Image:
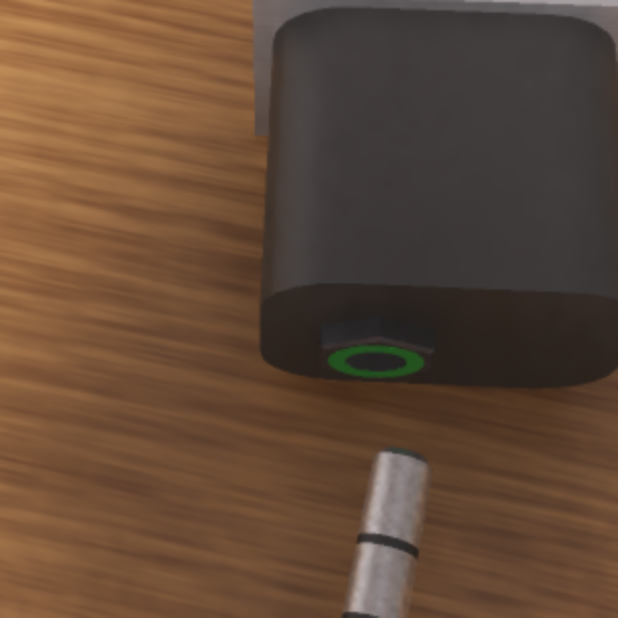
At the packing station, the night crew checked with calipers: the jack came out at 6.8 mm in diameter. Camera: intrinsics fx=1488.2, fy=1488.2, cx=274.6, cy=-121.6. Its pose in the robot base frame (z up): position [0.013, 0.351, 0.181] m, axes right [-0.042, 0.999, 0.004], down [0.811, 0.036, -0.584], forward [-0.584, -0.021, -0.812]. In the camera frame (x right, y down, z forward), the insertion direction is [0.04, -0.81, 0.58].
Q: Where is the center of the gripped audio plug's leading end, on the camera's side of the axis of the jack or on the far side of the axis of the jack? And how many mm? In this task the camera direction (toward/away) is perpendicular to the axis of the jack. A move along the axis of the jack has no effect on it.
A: 0 mm
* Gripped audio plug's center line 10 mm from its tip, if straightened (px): (405, 556)
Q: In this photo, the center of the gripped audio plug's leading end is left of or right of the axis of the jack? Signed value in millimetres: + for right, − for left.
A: 3
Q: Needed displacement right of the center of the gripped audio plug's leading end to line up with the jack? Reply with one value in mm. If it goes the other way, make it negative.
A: -3
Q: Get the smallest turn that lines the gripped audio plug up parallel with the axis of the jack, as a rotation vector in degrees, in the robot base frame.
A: [0, 0, 11]
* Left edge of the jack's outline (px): (345, 361)
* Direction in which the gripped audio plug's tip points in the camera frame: [0.24, -0.79, 0.57]
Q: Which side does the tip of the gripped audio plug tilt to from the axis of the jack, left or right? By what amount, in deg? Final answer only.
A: 11.3 degrees right
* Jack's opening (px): (376, 361)
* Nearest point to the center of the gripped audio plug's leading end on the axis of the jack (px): (375, 454)
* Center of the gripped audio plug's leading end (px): (404, 454)
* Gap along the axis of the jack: 10 mm
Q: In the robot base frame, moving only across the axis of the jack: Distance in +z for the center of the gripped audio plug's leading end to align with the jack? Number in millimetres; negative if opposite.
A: 0
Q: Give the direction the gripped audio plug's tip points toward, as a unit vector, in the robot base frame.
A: [-0.98, 0.20, 0.00]
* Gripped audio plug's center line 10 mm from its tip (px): (386, 553)
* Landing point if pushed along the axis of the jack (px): (404, 361)
